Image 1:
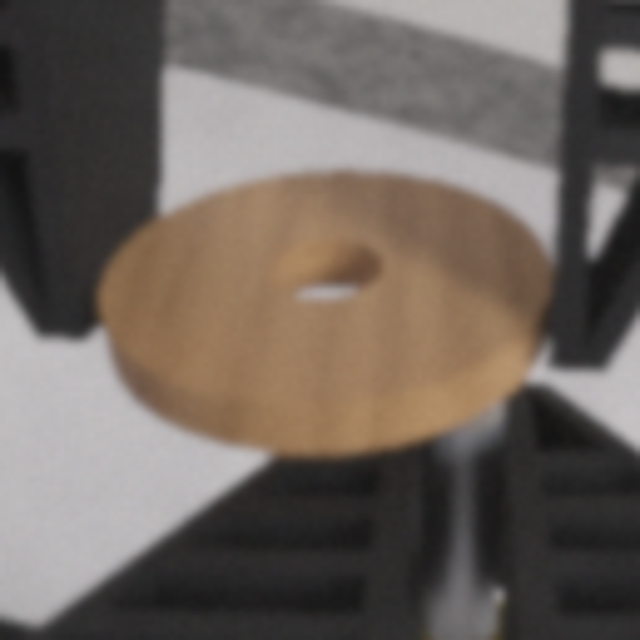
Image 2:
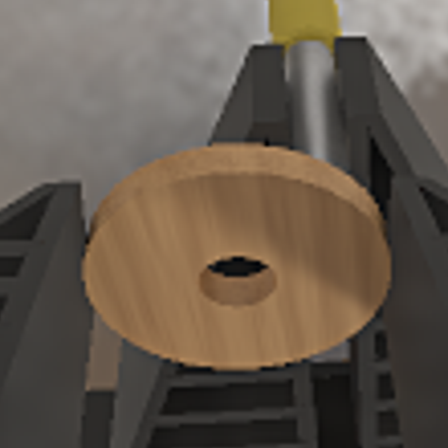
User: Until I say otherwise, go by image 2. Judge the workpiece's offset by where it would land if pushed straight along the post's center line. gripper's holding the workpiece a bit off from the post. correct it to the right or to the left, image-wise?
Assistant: to the right
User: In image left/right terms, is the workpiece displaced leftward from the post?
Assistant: Yes
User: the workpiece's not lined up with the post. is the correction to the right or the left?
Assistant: to the right
